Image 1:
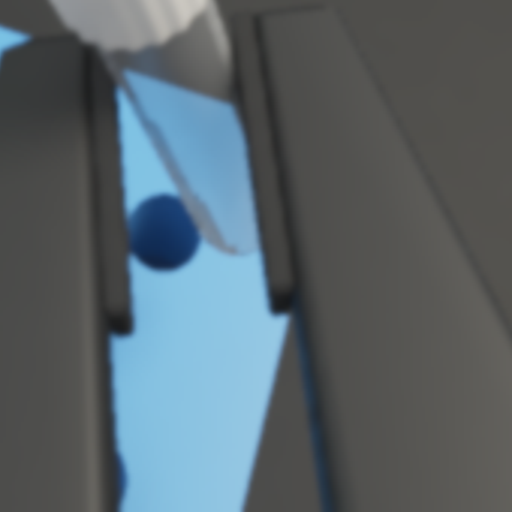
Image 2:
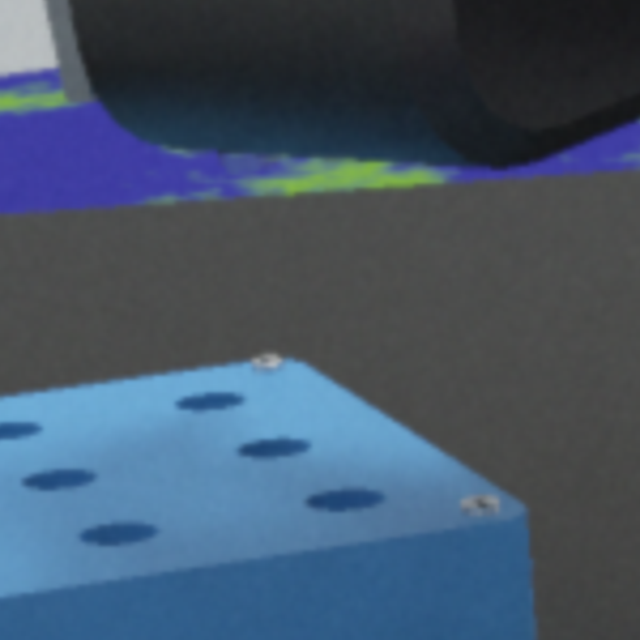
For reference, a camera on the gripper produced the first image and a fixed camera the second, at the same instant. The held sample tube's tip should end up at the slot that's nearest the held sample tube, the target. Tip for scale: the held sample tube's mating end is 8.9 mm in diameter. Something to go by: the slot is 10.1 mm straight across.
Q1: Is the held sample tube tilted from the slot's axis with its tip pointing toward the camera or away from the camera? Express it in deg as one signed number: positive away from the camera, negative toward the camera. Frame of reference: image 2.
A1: 8

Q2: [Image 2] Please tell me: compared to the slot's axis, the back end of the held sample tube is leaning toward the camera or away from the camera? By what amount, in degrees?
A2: Toward, 8°

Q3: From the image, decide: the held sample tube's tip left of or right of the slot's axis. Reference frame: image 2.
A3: Right

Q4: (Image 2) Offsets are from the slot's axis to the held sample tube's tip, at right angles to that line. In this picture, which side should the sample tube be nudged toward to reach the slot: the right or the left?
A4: It should be nudged toward the left.

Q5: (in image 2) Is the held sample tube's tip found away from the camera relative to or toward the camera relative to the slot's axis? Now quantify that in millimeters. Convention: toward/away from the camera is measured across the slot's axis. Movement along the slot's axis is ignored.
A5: Toward, 3.3 mm

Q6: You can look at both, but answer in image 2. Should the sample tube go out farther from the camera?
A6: Yes

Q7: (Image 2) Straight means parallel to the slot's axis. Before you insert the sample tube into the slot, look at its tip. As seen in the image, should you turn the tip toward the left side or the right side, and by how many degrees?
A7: The left side, 12 degrees

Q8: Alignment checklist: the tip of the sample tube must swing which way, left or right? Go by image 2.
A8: left
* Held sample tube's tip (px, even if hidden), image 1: [238, 213]
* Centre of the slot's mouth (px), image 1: [164, 232]
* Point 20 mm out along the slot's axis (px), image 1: [176, 181]
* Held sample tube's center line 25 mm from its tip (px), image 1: [202, 129]
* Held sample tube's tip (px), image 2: [254, 161]
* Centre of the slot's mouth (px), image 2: [210, 401]
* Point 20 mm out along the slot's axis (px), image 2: [198, 261]
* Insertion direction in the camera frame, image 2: [0.10, 0.98, 0.16]
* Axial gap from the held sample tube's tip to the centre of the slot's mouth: 34.0 mm
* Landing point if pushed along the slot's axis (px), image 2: [274, 402]
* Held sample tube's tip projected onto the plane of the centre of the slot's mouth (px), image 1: [206, 295]

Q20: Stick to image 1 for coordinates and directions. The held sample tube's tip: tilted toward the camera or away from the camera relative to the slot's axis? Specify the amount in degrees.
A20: Away, 5°

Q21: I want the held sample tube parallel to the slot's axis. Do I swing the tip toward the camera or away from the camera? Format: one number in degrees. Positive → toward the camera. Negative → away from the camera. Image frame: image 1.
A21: 5
